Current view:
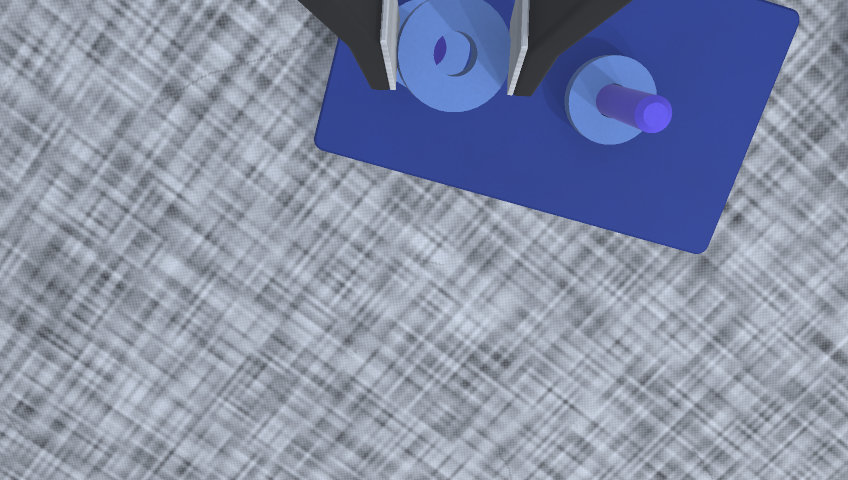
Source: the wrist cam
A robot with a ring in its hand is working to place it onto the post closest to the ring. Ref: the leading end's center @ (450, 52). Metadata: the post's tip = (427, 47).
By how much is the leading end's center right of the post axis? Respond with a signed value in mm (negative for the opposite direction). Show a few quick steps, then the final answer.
Leading end at (450, 52), post at (427, 47)
Gap along the axis ≈ 1.5 mm
Pushed straight on, it lands at (450, 52)
Its miss has a component of 23.1 px right
Scale that way ≈ 4.77 px/mm
Offset = 23.1 / 4.77 = 4.8 mm
=> 4.8
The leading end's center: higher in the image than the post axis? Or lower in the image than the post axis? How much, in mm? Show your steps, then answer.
Leading end at (450, 52), post at (427, 47)
Gap along the axis ≈ 1.5 mm
Pushed straight on, it lands at (450, 52)
Its miss has a component of 5.0 px down in the image
Scale that way ≈ 4.93 px/mm
Offset = 5.0 / 4.93 = 1.0 mm
=> Lower, 1.0 mm
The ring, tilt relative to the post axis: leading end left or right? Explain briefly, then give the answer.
Leading end at (450, 52)
10 mm back along its center line: (459, 54)
If it were straight, that would be at (452, 54)
The difference has a component of 6.3 px right
At about 5.14 px/mm, that's 6.3 / 5.14 = 1.2 mm
Its rear end leans asin(1.2 / 10) = 7° that way, so its leading end points left
=> Left
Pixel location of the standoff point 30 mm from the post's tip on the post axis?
(429, 50)
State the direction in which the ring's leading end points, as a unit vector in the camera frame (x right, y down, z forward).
[-0.13, -0.28, 0.95]
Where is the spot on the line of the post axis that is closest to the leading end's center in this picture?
(427, 47)
